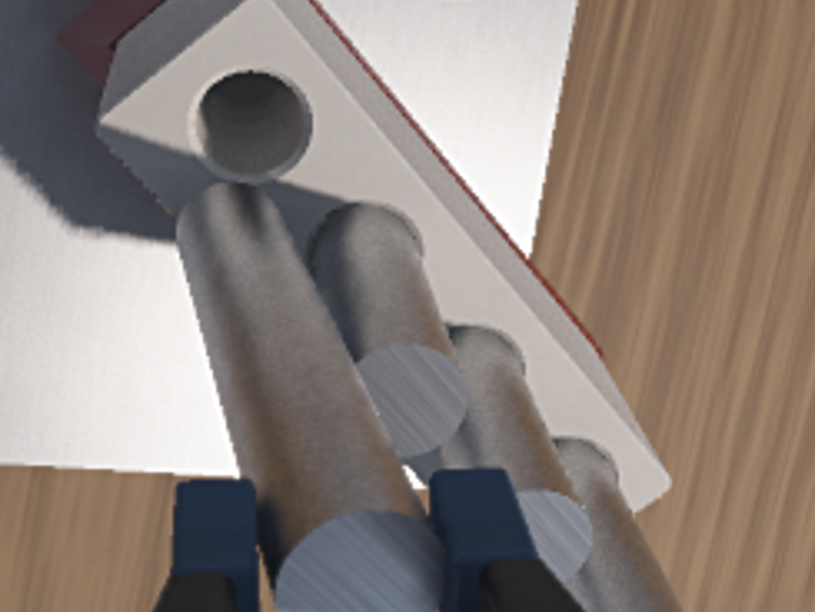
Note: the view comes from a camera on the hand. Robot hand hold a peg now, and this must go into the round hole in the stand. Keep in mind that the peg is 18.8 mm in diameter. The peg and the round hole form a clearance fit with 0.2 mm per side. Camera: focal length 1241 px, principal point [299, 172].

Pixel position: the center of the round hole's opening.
[250, 125]

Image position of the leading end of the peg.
[229, 232]

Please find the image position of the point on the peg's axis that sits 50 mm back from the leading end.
[284, 377]

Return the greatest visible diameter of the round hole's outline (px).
110 px

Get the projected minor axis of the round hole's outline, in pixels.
104 px

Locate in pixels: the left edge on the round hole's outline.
[195, 128]

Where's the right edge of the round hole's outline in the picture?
[305, 123]

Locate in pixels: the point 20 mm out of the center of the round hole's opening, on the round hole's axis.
[253, 166]

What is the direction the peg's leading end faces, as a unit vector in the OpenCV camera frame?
[-0.20, -0.35, 0.91]

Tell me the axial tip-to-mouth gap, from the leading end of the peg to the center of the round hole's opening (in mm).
6 mm

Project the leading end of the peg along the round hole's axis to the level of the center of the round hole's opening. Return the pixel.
[229, 218]

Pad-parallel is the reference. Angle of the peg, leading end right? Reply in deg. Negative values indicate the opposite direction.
-8

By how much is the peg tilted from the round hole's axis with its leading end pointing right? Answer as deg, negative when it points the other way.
-8

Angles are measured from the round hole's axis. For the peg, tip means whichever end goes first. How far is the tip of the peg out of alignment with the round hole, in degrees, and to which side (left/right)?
8 degrees, left

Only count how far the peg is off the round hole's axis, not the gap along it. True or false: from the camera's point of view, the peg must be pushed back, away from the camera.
False
